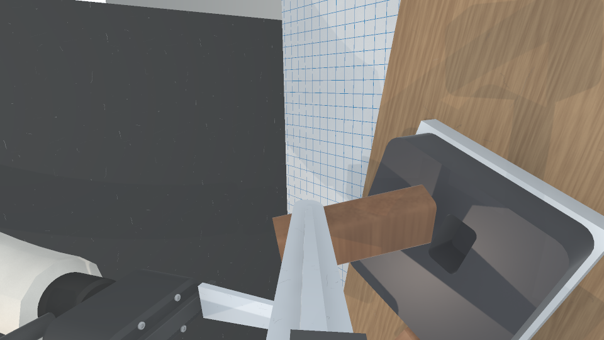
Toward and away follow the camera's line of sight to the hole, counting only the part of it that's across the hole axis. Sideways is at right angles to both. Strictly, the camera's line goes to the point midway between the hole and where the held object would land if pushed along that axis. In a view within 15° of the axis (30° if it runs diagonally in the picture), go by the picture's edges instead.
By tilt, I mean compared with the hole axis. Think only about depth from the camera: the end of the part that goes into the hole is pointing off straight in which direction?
Toward the camera
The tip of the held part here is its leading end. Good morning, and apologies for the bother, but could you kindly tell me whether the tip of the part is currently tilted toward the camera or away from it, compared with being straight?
Toward
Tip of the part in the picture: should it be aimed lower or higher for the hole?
higher
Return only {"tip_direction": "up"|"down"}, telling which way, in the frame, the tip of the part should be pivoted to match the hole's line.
{"tip_direction": "up"}
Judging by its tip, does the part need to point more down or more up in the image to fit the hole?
up
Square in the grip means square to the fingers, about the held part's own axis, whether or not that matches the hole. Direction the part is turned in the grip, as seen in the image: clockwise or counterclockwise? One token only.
clockwise
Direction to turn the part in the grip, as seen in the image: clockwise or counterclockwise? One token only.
counterclockwise
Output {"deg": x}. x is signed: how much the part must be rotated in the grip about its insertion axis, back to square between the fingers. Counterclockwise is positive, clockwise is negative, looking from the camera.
{"deg": 15}
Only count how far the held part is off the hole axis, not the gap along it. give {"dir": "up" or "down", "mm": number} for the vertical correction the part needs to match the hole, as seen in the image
{"dir": "down", "mm": 20}
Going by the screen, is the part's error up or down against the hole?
The error is up on the screen.
